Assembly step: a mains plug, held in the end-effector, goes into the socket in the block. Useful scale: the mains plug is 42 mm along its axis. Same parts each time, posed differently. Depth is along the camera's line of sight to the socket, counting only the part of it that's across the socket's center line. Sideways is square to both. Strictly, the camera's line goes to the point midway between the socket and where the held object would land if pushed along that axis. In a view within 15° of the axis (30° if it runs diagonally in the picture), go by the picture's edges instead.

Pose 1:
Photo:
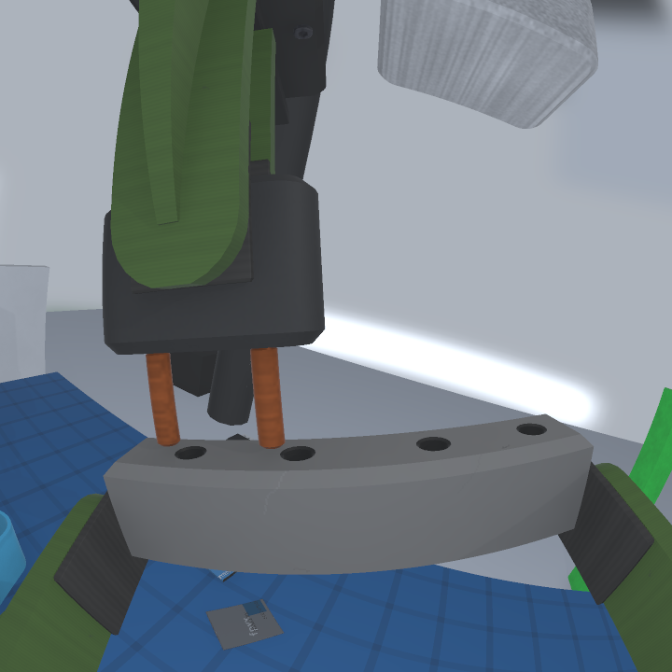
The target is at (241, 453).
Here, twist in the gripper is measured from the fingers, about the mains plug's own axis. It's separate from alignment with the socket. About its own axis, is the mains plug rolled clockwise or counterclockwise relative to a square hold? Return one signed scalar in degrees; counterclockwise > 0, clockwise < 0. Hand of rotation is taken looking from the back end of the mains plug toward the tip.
0
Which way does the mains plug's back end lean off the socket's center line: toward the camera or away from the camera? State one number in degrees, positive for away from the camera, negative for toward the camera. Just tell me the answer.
3
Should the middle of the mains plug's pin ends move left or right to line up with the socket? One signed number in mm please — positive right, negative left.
3.8
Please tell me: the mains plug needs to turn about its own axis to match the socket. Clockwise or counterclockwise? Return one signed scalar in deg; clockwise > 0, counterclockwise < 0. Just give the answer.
0
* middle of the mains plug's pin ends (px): (218, 445)
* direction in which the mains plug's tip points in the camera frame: [0.06, 1.00, 0.05]

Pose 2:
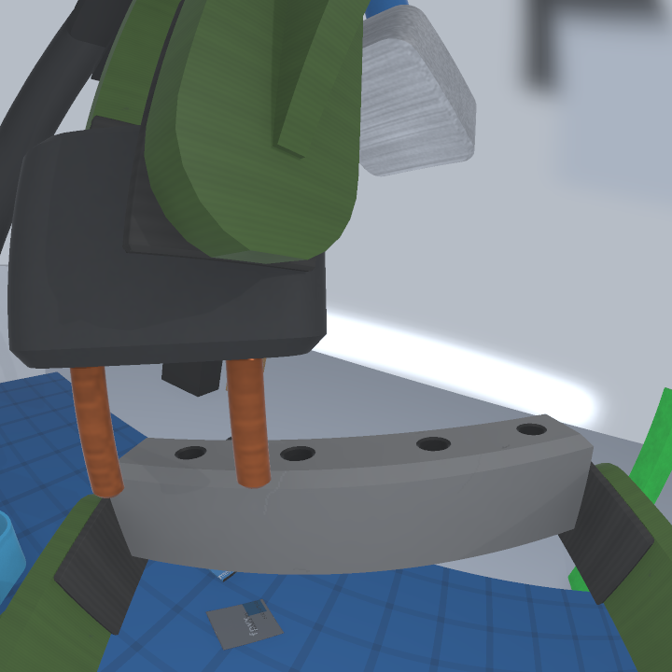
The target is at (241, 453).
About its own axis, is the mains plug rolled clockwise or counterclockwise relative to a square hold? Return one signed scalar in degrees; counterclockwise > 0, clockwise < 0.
-32
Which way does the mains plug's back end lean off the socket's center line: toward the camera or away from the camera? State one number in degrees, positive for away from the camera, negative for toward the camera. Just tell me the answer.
1
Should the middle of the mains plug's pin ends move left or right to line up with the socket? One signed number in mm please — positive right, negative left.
9.8
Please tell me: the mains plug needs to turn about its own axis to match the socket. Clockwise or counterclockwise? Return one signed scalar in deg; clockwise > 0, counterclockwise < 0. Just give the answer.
21
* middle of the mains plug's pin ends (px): (180, 489)
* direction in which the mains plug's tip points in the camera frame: [0.02, 1.00, 0.06]

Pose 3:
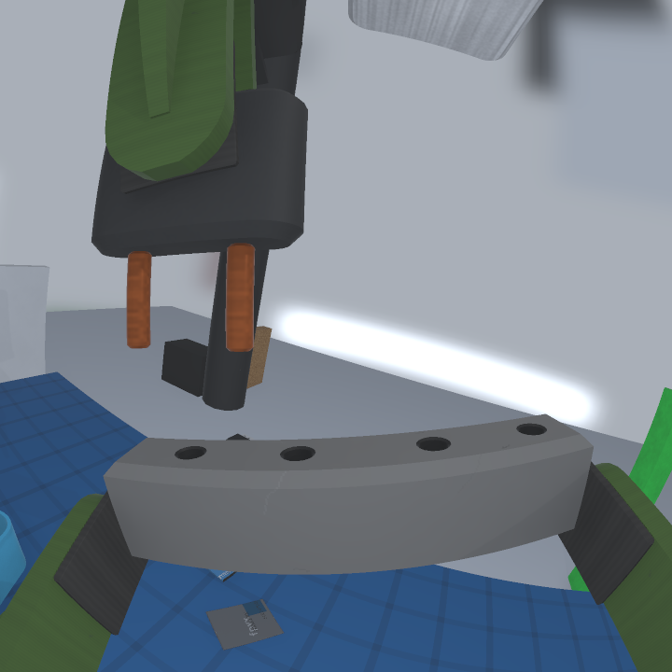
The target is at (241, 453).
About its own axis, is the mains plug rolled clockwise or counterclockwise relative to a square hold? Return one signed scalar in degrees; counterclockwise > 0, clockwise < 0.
-4
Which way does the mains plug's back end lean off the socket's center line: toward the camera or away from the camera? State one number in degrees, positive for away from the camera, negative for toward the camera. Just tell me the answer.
1
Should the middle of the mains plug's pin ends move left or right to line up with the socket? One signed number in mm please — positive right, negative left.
6.9
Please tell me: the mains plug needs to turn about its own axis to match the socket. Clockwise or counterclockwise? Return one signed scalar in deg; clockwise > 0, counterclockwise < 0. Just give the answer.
-2
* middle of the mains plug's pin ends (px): (185, 349)
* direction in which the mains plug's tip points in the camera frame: [-0.01, 1.00, 0.06]

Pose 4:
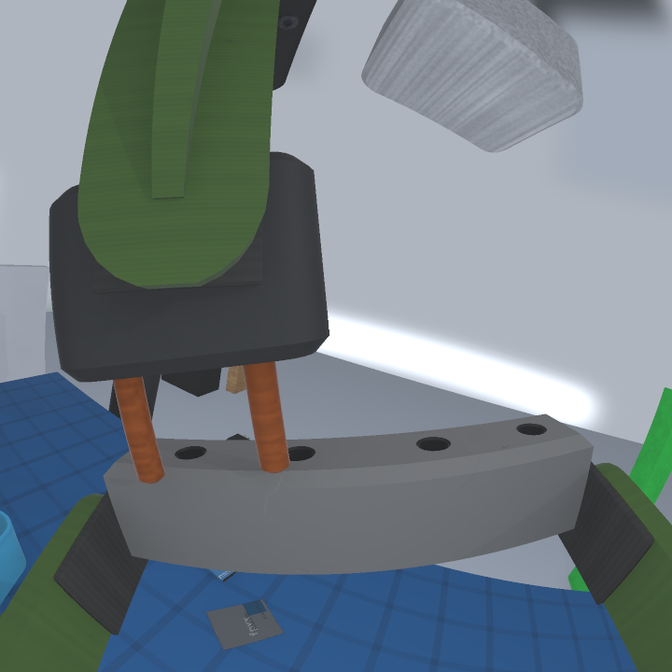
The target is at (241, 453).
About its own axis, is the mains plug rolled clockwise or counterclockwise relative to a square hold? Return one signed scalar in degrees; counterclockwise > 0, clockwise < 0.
-7
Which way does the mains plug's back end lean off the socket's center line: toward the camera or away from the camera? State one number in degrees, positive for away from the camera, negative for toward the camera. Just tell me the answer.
0
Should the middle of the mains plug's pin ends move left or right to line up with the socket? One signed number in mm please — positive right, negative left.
5.3
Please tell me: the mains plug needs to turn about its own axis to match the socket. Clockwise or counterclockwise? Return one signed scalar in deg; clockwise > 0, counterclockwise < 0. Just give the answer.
11
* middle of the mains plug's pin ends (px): (211, 474)
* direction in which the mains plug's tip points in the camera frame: [0.10, 0.99, 0.12]

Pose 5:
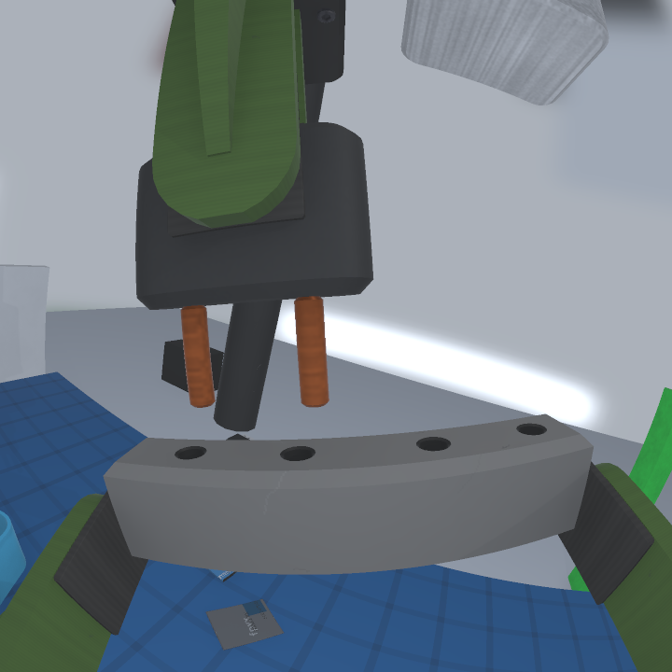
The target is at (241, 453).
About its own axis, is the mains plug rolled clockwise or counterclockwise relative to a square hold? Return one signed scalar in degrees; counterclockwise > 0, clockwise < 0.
-4
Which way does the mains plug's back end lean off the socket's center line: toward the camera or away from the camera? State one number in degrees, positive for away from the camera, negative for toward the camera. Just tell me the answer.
1
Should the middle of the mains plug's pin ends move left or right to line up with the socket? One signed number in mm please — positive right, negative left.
-3.4
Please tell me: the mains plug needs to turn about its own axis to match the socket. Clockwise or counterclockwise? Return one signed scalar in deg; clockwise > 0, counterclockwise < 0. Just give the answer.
-4
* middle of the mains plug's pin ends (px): (256, 405)
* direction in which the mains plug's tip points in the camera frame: [0.06, 0.99, 0.08]

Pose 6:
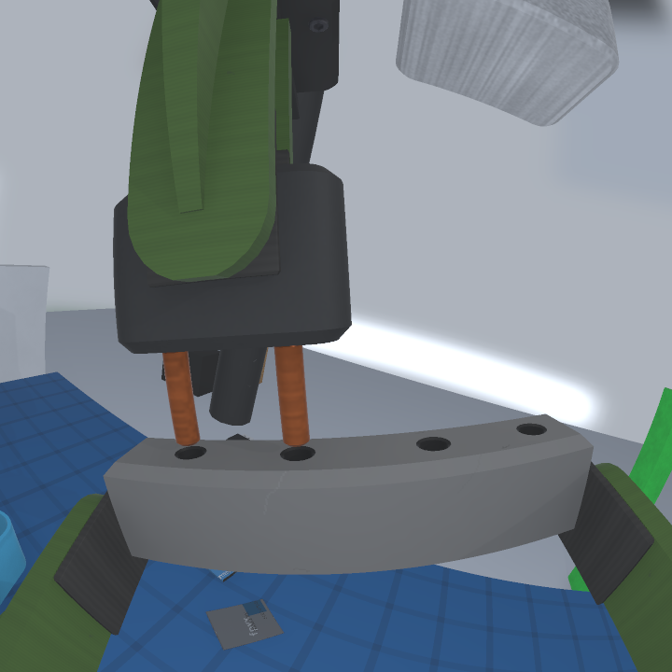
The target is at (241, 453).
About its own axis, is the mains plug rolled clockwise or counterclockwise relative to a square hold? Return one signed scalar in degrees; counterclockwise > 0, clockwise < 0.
0
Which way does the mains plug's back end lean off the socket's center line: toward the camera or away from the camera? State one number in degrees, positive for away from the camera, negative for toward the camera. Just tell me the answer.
0
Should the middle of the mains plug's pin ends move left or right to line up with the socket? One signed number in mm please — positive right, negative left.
0.0
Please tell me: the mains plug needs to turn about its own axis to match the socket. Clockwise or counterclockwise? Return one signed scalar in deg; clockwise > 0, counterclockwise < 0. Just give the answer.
0
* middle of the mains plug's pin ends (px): (240, 443)
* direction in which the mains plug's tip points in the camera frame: [0.06, 0.99, 0.10]
